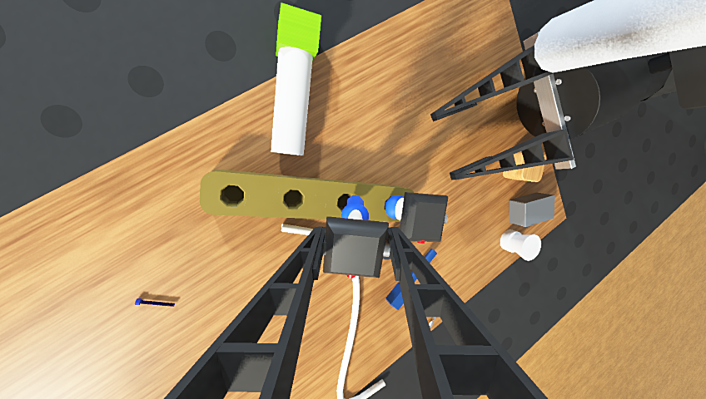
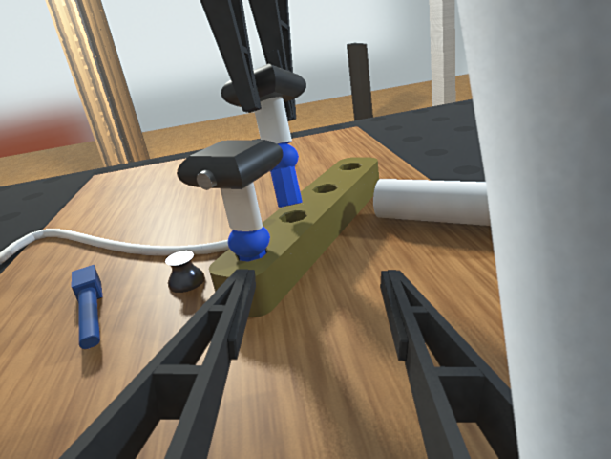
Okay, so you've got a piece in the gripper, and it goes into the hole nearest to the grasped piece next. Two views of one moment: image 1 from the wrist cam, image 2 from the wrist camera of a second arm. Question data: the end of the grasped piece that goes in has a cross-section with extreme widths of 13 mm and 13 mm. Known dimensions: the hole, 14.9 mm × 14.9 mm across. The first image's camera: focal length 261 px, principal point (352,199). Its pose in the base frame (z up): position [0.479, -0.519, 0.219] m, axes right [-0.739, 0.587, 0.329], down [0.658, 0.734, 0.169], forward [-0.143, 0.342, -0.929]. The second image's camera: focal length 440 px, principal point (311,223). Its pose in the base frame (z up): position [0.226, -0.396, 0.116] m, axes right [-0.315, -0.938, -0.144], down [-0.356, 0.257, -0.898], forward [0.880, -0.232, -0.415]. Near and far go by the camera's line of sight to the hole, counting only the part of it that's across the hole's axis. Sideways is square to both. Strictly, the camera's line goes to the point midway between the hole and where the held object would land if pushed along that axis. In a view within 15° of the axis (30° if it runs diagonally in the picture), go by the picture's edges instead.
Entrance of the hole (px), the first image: (346,202)
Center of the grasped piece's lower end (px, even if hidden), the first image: (355,202)
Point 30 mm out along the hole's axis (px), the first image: (359,210)
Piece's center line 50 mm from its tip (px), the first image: (354,233)
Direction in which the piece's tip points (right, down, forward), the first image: [0.01, -0.38, 0.92]
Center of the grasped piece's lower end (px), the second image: (290,205)
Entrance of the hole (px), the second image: (293,216)
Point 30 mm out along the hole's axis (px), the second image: (284,166)
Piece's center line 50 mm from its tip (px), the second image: (271,117)
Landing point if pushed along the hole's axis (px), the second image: (292,219)
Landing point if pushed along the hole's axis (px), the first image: (351,200)

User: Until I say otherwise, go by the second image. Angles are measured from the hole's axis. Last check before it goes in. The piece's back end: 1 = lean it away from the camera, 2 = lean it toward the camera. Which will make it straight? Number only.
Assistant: 2

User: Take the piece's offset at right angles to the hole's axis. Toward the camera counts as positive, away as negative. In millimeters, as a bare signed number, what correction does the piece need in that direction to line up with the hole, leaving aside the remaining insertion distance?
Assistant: -4.6

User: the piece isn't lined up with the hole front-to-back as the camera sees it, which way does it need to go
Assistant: back, away from the camera
